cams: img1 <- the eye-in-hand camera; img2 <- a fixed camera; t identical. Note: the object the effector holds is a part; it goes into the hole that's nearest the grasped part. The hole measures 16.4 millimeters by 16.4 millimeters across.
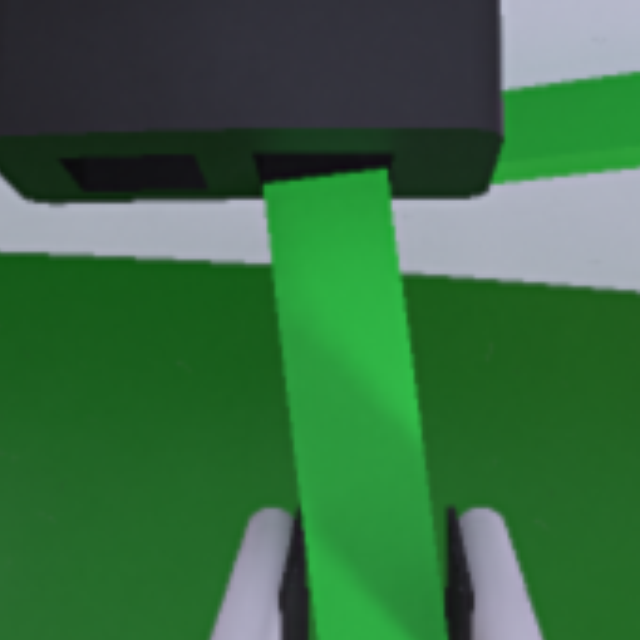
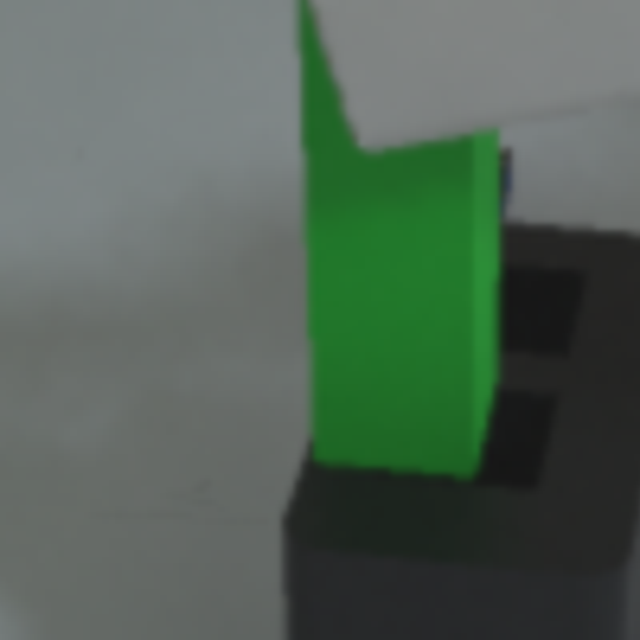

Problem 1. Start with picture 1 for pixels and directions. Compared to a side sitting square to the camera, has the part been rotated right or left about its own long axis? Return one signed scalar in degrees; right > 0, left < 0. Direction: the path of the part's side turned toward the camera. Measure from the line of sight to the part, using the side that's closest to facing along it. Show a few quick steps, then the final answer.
Across its leading end, its midline runs from (266, 198) to (386, 183)
Square to the camera, that would run from (266, 198) to (386, 183)
So it's rolled about 0°
=> 0

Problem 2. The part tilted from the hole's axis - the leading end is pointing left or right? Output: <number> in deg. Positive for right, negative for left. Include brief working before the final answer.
Leading end at (326, 190)
50 mm back along its center line: (376, 588)
If it were straight, that would be at (325, 591)
The difference has a component of 51.2 px right
At about 8.2 px/mm, that's 51.2 / 8.2 = 6.2 mm
Its tail end leans asin(6.2 / 50) = 7° that way, so its leading end points left
=> -7

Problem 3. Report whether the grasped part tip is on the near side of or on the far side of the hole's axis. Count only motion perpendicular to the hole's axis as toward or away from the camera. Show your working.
Picture 1: leading end at (326, 190), hole at (324, 171)
Picture 2: leading end at (406, 419), hole at (462, 433)
Let g be the gap along the axis, d the offset away from picture 1's camera, and s the offset to the right in picture 1
s ≈ 0.3 mm
In picture 1 it looks 2.5 mm out along the axis: 0.96 g + 0.27 d = 2.5
In picture 2 it looks -5.3 mm across the axis (right is positive): -0.99 d - 0.17 s = -5.3
Solving: g = 1.1 mm, d = 5.3 mm
=> Far side

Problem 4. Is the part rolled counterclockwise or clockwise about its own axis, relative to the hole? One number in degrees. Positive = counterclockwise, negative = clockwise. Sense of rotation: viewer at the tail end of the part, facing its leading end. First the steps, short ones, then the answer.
Across its leading end, its midline runs from (266, 198) to (386, 183)
Matched to the hole, that would run from (266, 198) to (386, 183)
So it's rolled about 0°
=> 0

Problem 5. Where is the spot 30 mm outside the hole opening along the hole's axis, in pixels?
(323, 415)

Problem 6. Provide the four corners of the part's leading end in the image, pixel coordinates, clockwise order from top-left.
(262, 182), (386, 167), (385, 198), (271, 212)

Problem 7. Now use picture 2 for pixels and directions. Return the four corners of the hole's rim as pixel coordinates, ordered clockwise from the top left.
(390, 378), (559, 394), (537, 491), (360, 473)

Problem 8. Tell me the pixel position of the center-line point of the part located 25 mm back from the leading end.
(403, 207)

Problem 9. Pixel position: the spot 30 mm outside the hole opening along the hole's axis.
(467, 155)

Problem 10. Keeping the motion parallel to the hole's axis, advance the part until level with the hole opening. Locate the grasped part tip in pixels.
(406, 428)

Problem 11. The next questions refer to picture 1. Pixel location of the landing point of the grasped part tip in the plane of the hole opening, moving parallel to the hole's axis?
(326, 182)
